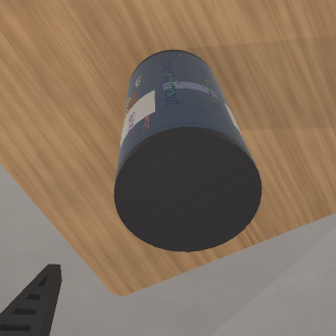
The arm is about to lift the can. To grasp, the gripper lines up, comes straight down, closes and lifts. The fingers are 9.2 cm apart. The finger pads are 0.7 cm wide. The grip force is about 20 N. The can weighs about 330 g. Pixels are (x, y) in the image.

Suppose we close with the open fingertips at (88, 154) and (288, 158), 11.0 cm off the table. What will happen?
It's held firmly, and lifts cleanly.
